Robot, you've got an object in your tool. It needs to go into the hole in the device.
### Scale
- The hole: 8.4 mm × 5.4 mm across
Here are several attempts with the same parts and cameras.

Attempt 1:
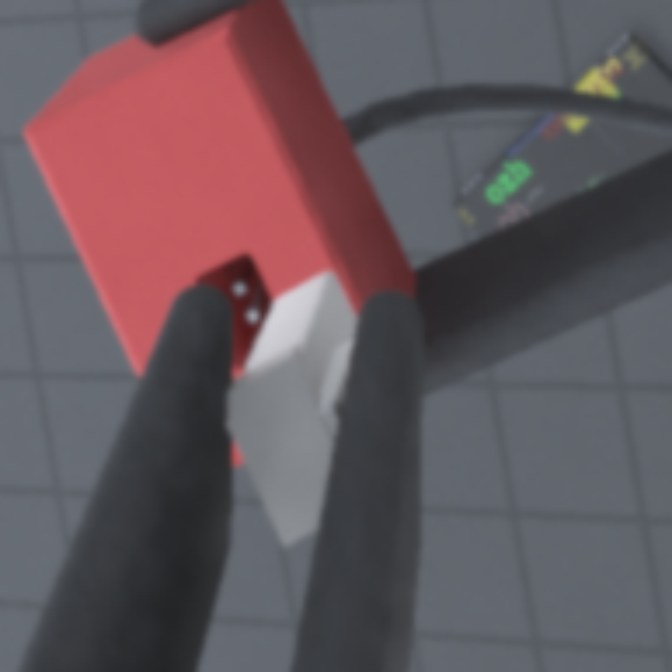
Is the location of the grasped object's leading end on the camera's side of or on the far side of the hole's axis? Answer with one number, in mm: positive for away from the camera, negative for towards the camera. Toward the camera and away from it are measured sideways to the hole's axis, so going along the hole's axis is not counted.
-6.3
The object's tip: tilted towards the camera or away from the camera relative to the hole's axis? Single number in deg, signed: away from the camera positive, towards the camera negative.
6
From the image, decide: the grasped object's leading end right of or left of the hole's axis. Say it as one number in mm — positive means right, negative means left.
6.9
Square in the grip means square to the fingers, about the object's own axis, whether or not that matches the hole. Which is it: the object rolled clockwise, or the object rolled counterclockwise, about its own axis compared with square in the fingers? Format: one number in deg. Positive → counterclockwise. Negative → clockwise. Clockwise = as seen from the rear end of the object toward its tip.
30
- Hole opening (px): (242, 311)

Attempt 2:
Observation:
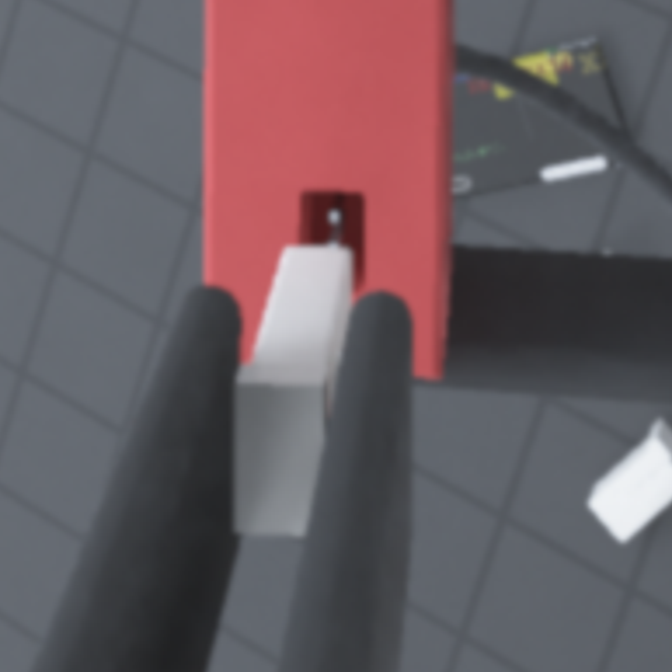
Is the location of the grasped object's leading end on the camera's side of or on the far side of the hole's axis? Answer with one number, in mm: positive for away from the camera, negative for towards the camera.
0.0
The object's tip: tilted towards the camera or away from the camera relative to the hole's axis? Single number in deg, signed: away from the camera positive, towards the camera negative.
0
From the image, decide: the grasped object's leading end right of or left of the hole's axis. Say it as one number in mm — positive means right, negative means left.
0.0
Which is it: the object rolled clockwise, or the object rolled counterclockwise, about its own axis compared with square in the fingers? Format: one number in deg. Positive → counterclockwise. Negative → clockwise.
0
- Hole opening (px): (331, 242)

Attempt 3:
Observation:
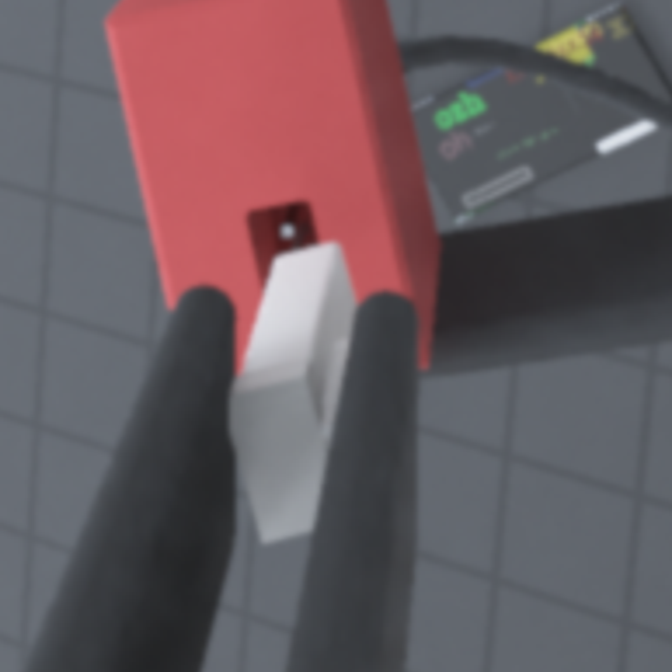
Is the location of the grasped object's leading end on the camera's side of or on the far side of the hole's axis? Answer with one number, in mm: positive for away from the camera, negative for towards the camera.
-1.0
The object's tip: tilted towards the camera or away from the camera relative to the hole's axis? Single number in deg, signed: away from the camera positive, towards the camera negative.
0
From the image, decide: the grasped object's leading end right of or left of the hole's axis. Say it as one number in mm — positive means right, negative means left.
3.3
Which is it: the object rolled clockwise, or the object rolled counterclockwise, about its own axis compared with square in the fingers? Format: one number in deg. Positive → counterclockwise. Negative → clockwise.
17
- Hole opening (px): (287, 256)

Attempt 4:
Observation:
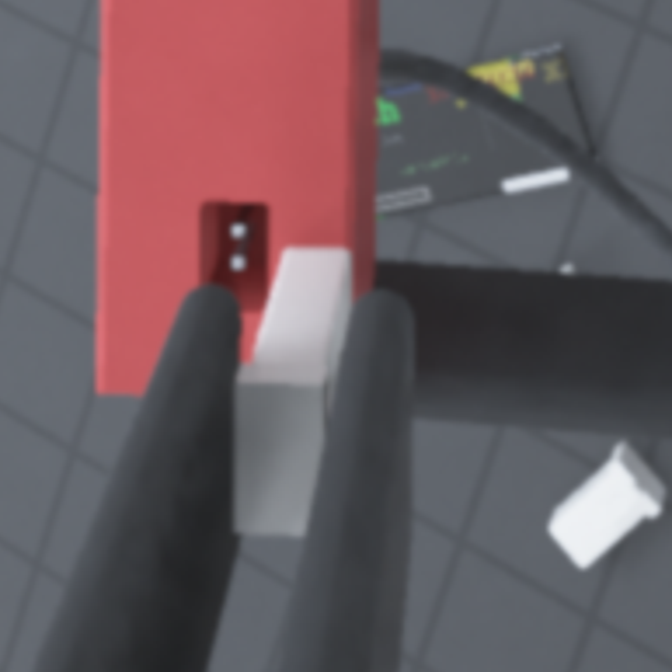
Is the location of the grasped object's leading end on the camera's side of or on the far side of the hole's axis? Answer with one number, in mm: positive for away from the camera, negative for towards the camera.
1.1
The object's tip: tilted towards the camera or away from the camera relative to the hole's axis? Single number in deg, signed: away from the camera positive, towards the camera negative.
0
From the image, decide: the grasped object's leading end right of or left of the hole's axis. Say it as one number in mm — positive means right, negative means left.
6.9
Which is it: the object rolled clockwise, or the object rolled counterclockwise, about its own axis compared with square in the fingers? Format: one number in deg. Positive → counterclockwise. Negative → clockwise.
0
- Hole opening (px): (234, 256)
